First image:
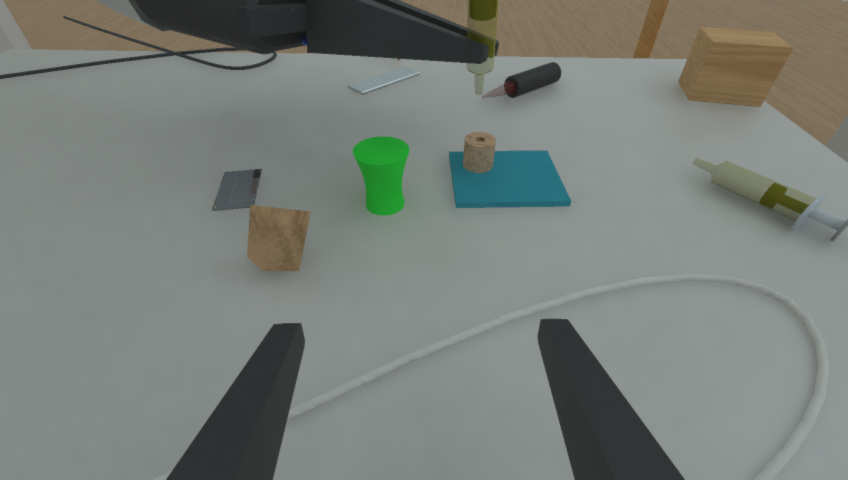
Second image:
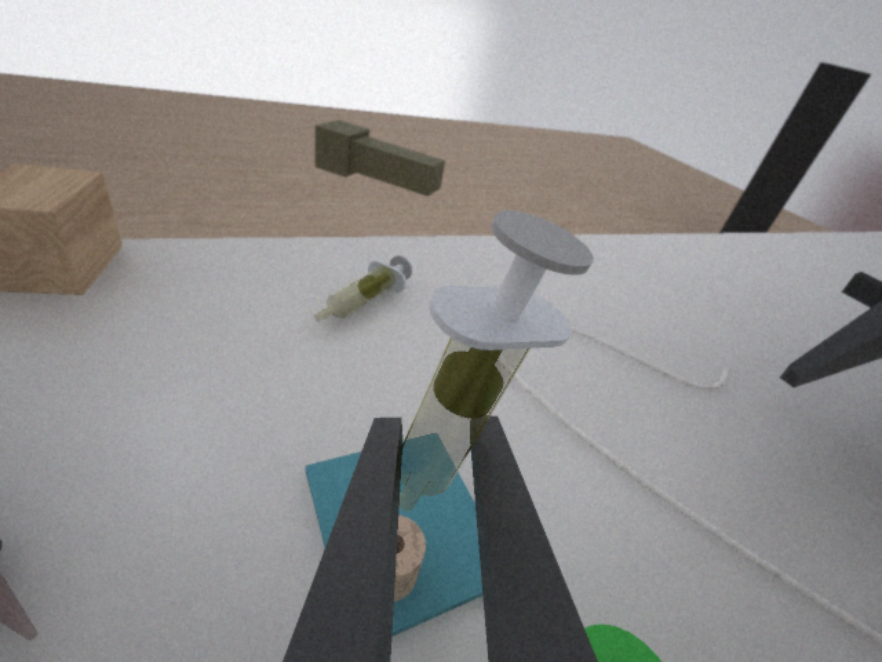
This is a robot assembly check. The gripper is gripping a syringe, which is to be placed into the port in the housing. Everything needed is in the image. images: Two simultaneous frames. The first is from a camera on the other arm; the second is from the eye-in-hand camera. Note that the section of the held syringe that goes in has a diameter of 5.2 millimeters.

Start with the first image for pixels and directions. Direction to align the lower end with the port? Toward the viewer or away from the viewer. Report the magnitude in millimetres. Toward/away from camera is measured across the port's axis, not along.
toward, 1 mm
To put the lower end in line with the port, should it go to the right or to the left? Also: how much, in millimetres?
right, 3 mm
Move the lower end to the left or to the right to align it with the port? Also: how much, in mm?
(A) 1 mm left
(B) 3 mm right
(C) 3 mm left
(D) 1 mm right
B
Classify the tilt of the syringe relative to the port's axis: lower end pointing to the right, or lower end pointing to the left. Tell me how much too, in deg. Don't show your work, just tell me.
right, 2°
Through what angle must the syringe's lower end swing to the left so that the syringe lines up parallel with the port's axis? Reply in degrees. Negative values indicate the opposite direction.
2
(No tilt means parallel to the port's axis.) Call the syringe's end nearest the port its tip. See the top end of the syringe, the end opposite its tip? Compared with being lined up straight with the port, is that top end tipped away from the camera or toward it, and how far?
Toward the camera, 9 degrees.
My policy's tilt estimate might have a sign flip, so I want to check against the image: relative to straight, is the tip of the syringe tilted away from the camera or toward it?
The tip is tilted away from the camera.
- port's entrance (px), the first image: [480, 139]
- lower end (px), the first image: [478, 92]
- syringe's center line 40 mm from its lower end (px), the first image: [482, 15]
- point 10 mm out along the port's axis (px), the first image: [481, 123]
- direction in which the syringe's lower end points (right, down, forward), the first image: [0.05, 0.64, 0.77]
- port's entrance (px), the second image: [395, 543]
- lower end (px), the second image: [406, 503]
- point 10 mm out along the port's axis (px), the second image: [399, 525]
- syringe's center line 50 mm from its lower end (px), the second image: [481, 358]
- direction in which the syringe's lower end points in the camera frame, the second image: [-0.33, 0.76, 0.56]
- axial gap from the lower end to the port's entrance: 27 mm
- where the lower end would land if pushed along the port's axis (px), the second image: [394, 555]
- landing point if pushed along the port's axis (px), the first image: [474, 138]
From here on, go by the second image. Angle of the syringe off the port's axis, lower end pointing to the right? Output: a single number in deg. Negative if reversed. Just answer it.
-9
